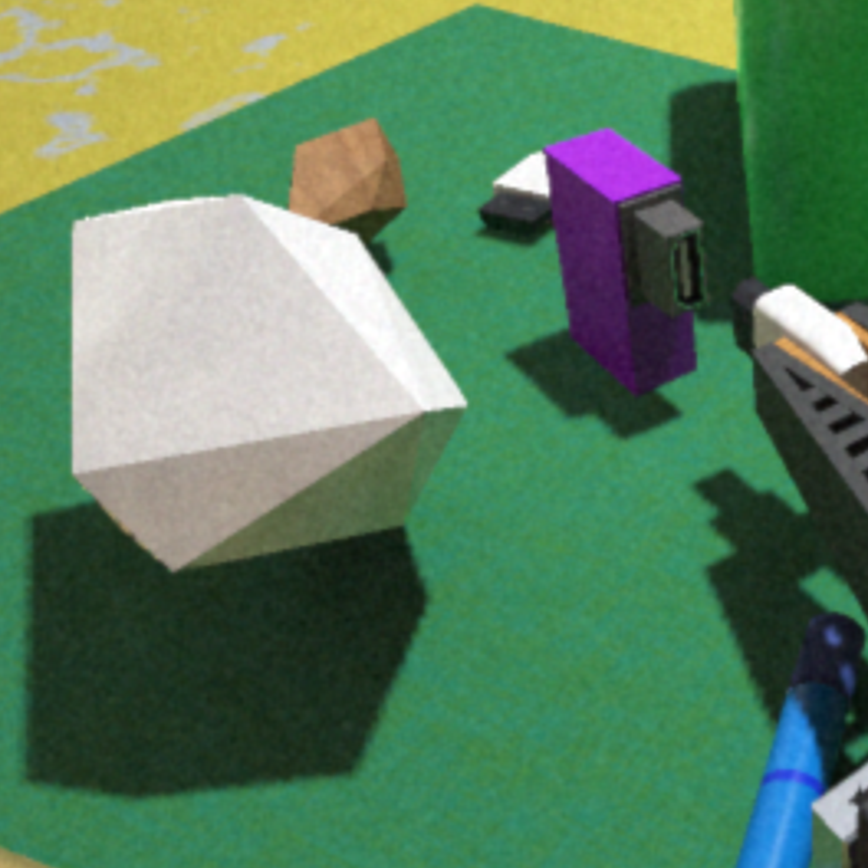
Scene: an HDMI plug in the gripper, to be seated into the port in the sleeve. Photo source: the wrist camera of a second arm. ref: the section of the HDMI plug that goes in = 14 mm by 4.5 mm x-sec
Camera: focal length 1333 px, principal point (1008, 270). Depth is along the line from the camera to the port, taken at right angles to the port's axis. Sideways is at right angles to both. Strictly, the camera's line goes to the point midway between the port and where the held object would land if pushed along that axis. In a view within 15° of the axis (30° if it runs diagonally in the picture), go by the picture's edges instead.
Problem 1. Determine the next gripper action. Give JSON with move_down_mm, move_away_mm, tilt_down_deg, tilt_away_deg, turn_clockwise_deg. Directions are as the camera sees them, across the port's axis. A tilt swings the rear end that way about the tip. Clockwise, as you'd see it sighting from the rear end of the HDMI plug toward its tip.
{"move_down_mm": -0.2, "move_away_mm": -0.2, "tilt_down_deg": 0, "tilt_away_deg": 0, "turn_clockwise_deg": 0}
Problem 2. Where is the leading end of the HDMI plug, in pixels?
(743, 315)
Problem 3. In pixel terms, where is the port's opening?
(687, 271)
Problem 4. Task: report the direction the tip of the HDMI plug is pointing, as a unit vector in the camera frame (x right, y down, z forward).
[-0.69, -0.42, 0.58]
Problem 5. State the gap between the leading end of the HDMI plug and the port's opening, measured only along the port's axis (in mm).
17
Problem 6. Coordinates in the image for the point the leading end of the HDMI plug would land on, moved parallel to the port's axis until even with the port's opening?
(687, 272)
